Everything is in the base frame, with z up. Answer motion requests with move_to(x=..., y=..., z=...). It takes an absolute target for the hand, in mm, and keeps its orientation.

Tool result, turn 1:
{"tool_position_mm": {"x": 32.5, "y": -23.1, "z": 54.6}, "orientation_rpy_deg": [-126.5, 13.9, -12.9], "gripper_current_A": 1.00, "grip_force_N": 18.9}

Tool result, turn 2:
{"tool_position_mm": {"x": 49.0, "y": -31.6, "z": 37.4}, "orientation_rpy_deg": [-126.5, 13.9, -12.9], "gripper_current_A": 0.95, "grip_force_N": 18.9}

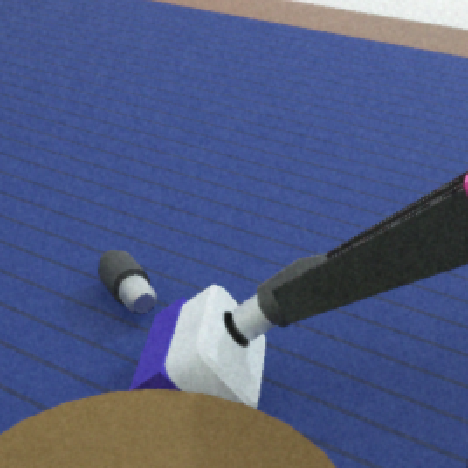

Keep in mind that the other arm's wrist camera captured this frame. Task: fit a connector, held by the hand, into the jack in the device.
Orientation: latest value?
[-126.5, 13.9, -12.9]

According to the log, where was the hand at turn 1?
{"x": 32.5, "y": -23.1, "z": 54.6}
